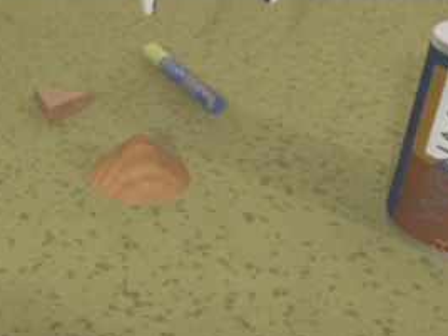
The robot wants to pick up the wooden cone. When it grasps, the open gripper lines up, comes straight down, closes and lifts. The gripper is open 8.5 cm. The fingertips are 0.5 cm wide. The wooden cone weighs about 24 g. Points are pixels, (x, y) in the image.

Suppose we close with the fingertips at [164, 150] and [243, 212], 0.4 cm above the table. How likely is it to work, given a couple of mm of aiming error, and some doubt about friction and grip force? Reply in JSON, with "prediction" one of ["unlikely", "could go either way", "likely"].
{"prediction": "unlikely"}
